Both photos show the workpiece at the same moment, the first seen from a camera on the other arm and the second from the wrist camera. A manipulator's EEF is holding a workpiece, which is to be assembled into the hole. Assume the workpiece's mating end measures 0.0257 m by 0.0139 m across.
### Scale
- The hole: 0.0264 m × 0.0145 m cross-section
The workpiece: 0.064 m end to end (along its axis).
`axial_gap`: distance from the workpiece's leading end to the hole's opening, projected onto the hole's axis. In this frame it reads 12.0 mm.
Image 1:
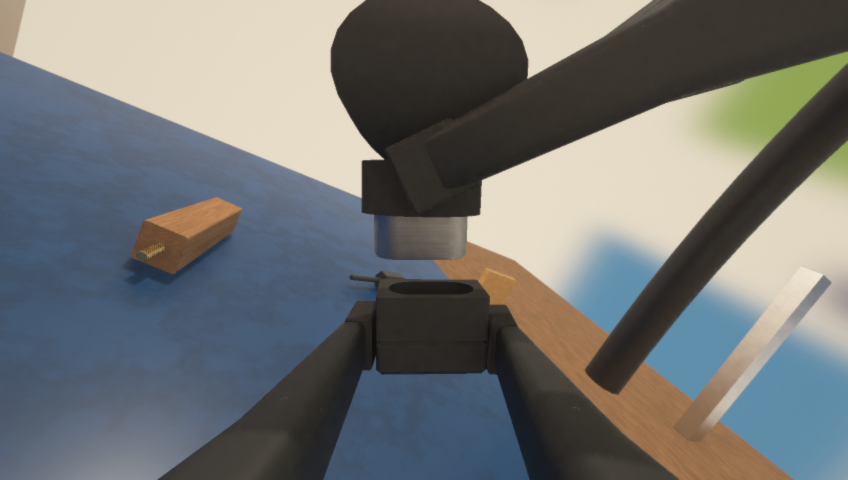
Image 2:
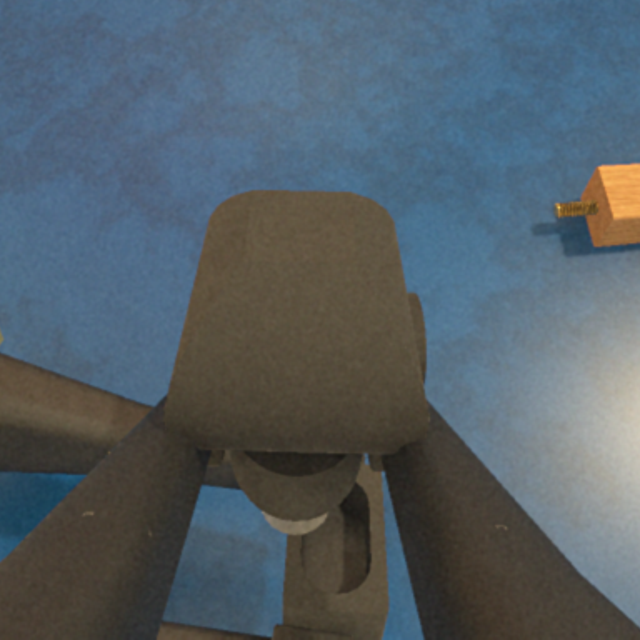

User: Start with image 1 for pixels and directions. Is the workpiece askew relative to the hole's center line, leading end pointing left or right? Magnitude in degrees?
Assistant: left, 0.3 deg

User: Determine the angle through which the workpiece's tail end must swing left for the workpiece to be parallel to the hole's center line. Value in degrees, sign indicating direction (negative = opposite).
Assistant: 0.3

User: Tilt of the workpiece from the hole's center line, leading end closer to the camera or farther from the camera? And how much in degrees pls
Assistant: farther, 0.2 deg

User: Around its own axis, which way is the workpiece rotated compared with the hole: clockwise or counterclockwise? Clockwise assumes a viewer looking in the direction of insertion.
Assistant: counterclockwise

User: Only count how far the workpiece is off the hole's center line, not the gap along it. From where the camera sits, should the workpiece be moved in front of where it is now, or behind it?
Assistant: behind

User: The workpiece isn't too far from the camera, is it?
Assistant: No, it isn't.

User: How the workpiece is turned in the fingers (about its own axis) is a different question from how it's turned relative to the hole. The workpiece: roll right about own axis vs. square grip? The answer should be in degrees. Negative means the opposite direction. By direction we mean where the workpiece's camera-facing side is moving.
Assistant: 0.0

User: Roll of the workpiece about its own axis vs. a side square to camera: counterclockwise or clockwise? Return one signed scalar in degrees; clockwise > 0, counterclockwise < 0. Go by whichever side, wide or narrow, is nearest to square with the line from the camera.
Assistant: -5.0

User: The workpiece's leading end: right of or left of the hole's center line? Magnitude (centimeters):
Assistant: left, 0.33 cm

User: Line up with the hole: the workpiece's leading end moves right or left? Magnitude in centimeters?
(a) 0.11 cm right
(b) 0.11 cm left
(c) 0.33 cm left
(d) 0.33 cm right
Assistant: d
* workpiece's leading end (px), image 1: (420, 255)
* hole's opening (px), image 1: (431, 287)
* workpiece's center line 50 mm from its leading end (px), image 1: (424, 66)
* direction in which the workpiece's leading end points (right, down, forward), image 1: [-0.02, 0.99, 0.15]
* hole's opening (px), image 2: (336, 529)
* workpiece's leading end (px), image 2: (295, 477)
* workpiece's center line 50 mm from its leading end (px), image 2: (299, 297)
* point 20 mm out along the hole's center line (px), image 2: (341, 474)
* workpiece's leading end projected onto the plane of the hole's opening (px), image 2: (295, 509)
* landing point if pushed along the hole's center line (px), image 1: (419, 296)

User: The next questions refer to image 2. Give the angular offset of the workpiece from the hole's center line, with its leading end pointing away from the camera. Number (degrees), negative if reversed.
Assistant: 0.3
